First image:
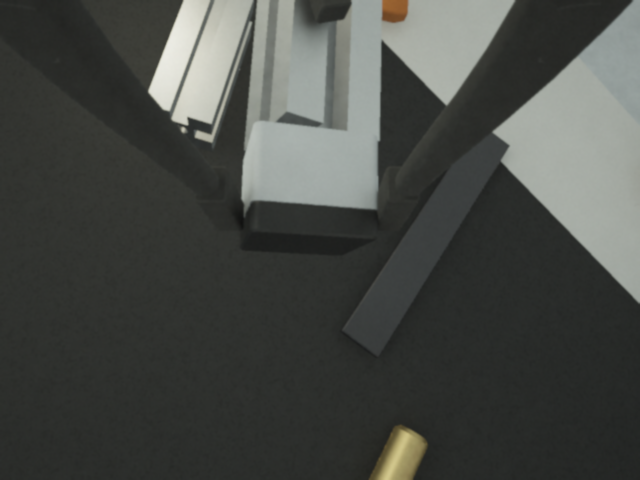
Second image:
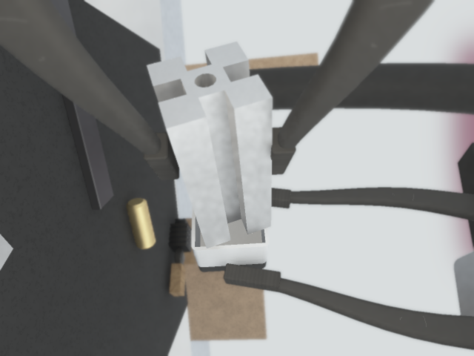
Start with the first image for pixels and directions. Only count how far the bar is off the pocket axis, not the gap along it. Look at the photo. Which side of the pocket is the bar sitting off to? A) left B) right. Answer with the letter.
B
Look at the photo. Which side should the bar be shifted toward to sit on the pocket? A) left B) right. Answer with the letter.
A
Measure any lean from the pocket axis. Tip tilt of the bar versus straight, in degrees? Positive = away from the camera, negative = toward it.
-3°
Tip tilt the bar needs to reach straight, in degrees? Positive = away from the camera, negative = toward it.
+3°
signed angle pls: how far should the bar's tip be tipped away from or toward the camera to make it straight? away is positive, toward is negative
+3°
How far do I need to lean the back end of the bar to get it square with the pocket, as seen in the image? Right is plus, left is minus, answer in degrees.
-2°
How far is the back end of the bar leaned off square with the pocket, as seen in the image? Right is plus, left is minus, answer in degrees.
2°
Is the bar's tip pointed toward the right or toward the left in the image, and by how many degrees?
Toward the left, 2°
